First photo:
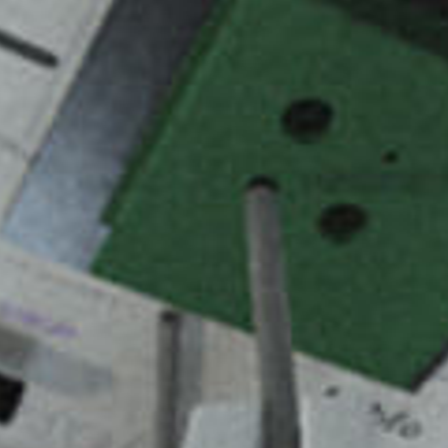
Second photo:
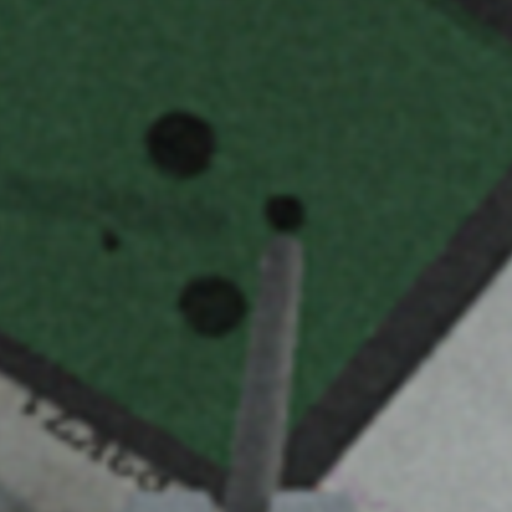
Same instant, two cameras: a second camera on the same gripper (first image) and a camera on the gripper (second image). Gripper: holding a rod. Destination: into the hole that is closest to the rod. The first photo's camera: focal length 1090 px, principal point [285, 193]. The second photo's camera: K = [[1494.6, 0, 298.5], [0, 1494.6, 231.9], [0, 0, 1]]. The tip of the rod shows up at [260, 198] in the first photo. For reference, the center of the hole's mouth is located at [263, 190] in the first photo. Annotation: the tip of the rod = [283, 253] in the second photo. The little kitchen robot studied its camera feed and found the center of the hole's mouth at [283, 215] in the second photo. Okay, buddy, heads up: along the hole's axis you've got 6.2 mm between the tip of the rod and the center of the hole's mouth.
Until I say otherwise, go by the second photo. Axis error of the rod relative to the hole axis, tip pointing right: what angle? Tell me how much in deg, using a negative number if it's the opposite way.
+3.7
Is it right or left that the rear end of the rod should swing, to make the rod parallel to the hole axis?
Right
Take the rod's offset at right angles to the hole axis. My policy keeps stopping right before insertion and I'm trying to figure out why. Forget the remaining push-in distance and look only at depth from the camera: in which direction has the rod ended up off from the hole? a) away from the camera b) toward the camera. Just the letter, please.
a
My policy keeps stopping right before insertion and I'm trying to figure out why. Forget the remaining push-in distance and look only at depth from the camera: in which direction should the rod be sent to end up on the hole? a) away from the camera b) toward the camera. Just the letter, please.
b
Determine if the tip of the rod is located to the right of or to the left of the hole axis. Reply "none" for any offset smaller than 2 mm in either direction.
none
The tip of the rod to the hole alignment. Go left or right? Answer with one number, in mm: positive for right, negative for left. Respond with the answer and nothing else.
0.0
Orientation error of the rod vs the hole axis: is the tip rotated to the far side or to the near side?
Near side
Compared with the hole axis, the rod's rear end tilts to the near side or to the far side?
Far side
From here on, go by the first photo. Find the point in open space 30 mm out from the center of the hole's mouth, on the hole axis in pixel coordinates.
[263, 305]
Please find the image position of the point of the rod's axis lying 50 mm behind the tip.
[278, 394]
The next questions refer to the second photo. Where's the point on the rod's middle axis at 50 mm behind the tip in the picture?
[251, 496]
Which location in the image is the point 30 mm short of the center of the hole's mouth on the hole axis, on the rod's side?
[283, 314]
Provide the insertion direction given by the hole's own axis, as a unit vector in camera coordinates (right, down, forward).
[-0.01, -0.38, 0.93]
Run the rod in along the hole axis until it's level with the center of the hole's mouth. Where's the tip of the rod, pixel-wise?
[283, 235]
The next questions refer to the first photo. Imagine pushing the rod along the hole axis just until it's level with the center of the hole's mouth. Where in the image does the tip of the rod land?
[260, 177]
